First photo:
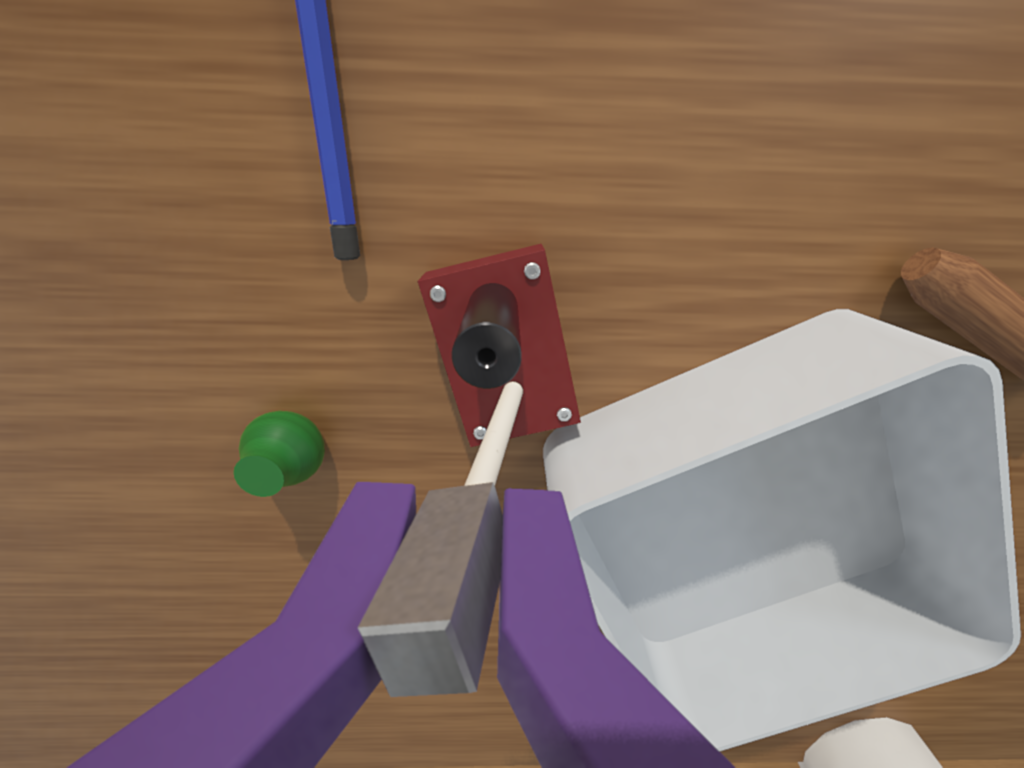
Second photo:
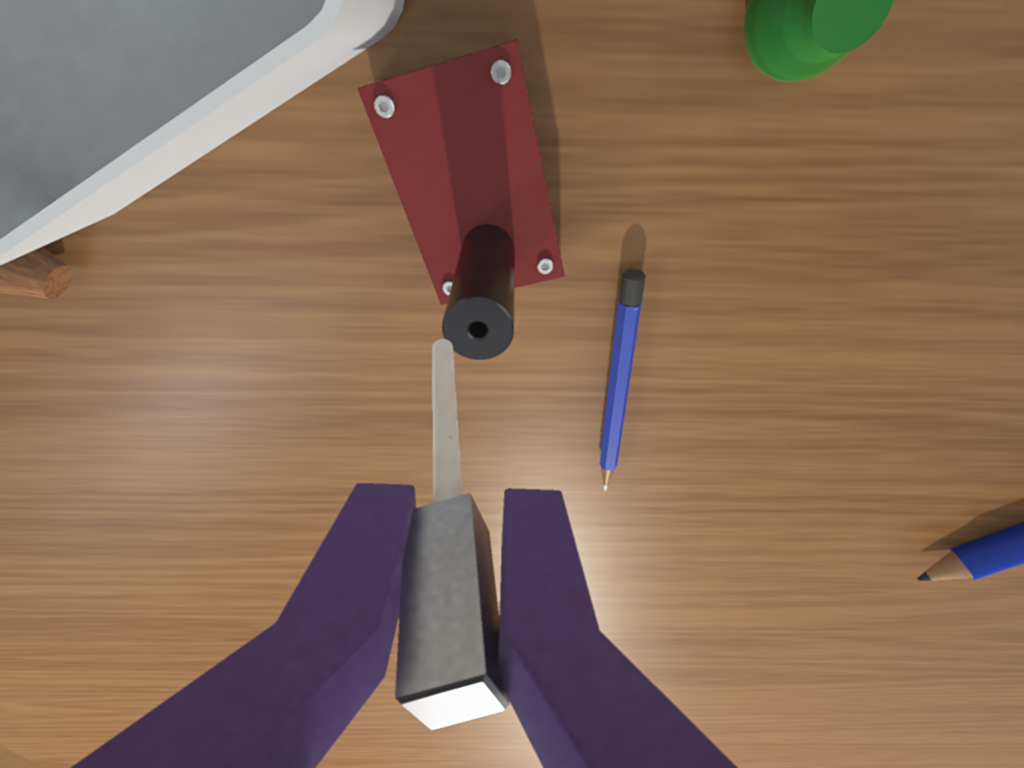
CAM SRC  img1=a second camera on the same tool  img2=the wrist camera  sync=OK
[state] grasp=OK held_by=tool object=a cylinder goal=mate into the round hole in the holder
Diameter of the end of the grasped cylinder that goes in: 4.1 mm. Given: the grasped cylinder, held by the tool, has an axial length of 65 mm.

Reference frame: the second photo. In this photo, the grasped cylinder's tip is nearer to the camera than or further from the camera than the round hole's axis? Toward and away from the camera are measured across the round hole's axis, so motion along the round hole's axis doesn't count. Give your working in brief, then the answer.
The second photo: tip at (442, 347), round hole at (477, 330)
The first photo: tip at (513, 391), round hole at (486, 357)
Let g be the gap along the axis, d the offset away from the second photo's camera, and s the offset to the right in the second photo
s ≈ -6.8 mm
In the second photo it looks 4.4 mm out along the axis: 0.51 g + 0.86 d + 0.05 s = 4.4
In the first photo it looks 6.4 mm out along the axis: 0.33 g - 0.94 d - 0.08 s = 6.4
Solving: g = 12.4 mm, d = -1.9 mm
Answer: Nearer

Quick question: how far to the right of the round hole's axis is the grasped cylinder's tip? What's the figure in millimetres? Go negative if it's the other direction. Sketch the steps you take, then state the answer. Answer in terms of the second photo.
Tip at (442, 347), round hole at (477, 330)
Gap along the axis ≈ 12.5 mm
Pushed straight in, it lands at (449, 318)
Its miss has a component of 30.2 px to the left
Scale that way ≈ 4.44 px/mm
Offset = 30.2 / 4.44 = 6.8 mm
Answer: -6.8

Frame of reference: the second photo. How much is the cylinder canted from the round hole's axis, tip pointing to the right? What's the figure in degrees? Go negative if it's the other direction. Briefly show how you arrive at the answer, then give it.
Tip at (442, 347)
50 mm back along its center line: (450, 570)
If it were straight, that would be at (390, 571)
The difference has a component of 59.6 px to the right
At about 8.39 px/mm, that's 59.6 / 8.39 = 7.1 mm
Its back end leans asin(7.1 / 50) = 8° that way, so its tip points to the left
Answer: -8
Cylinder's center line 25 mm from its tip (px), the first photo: (493, 447)
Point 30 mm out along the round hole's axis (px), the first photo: (479, 412)
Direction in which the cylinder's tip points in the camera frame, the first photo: [0.11, -0.37, 0.92]
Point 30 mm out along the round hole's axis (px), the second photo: (466, 415)
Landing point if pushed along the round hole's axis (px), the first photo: (512, 370)
